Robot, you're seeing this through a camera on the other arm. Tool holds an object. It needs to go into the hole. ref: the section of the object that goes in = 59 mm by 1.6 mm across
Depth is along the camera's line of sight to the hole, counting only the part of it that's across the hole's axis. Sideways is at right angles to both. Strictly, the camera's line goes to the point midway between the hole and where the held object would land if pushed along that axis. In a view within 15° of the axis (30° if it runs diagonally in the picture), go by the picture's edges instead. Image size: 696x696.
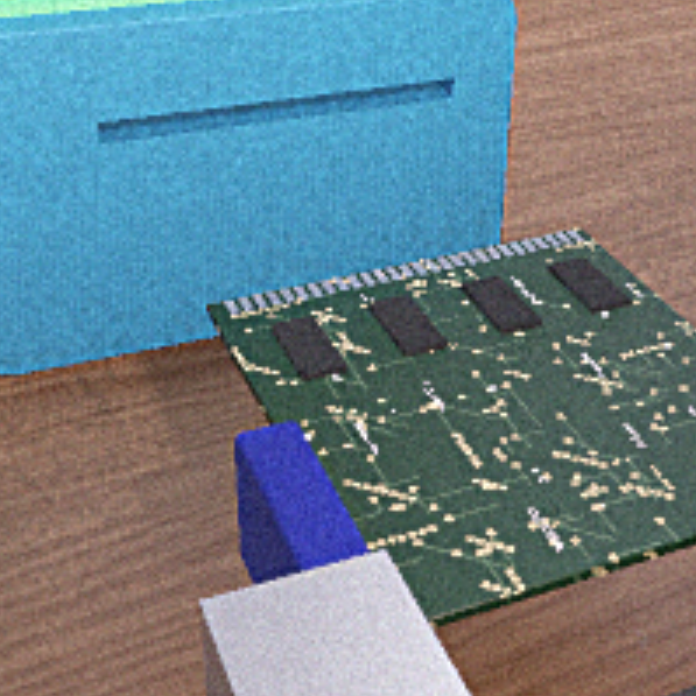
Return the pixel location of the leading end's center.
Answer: (403, 268)
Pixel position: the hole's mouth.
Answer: (285, 109)
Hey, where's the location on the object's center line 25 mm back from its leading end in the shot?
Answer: (477, 354)
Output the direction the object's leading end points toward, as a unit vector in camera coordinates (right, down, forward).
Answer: [-0.42, -0.38, 0.82]
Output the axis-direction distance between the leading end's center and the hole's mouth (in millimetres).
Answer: 39.0
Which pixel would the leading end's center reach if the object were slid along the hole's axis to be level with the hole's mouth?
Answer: (314, 160)
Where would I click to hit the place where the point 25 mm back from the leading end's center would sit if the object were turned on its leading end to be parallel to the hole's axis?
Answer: (477, 357)
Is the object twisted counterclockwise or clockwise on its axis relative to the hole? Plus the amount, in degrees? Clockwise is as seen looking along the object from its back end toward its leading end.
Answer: 1° counterclockwise
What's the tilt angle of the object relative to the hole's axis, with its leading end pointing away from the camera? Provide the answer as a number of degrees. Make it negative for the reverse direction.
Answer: 1
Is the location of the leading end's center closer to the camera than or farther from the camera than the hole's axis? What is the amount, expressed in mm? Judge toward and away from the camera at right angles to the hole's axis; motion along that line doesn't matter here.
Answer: 11.2 mm farther
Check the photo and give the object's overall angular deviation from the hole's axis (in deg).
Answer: 1
